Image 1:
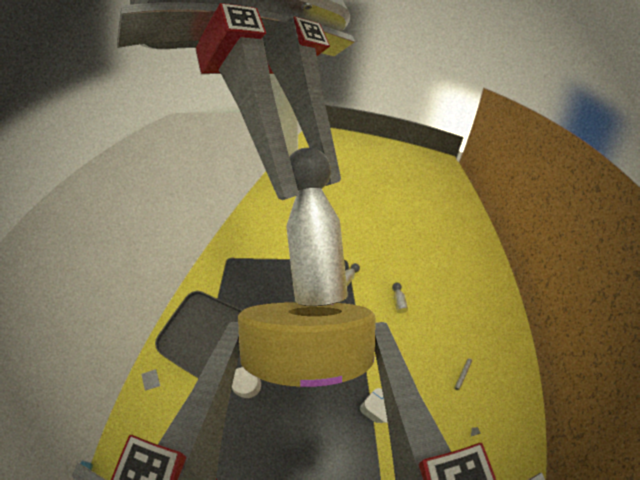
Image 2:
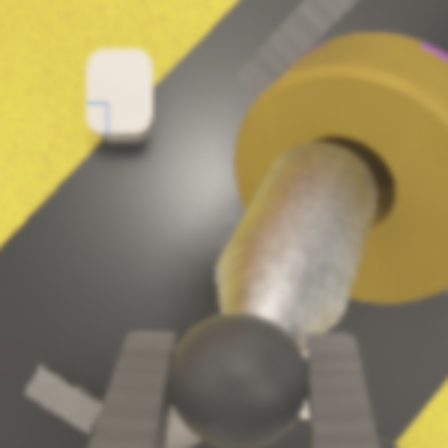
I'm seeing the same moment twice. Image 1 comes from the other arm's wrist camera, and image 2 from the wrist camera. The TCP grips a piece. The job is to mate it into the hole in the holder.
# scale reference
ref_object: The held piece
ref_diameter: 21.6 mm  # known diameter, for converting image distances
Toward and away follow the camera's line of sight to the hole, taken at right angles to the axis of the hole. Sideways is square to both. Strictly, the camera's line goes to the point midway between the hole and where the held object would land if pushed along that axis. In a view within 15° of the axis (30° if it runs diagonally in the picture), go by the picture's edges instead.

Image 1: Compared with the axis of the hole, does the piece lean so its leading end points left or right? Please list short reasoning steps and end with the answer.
Leading end at [321, 298]
50 mm back along its center line: [308, 177]
If it were straight, that would be at [320, 180]
The difference has a component of 12.2 px left
At about 2.38 px/mm, that's 12.2 / 2.38 = 5.1 mm
Its rear end leans asin(5.1 / 50) = 6° that way, so its leading end points right
=> Right
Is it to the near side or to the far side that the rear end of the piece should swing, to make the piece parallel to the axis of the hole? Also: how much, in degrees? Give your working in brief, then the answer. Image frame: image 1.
If it were straight, the piece would be seen about 83° from end-on
It's seen about 75° from end-on
Its rear end leans 83 - 75 = 8° to the near side, so its leading end points to the far side
=> 8° to the far side
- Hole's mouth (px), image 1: [315, 311]
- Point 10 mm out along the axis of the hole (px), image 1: [315, 287]
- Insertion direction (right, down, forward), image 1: [0.01, 0.99, -0.11]
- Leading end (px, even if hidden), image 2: [322, 190]
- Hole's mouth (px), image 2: [343, 184]
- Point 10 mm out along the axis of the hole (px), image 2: [325, 210]
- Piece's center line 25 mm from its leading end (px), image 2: [290, 265]
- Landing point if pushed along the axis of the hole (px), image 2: [331, 177]
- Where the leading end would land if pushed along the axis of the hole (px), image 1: [321, 310]
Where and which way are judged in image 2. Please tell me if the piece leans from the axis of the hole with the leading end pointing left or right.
Left
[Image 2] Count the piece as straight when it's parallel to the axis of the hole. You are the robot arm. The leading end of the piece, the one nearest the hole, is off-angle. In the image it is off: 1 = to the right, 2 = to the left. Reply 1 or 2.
2
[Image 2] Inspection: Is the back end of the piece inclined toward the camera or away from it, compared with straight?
The back end is inclined 6° toward the camera.
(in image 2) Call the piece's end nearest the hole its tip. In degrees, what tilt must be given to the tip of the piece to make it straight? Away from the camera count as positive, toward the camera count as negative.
-6°
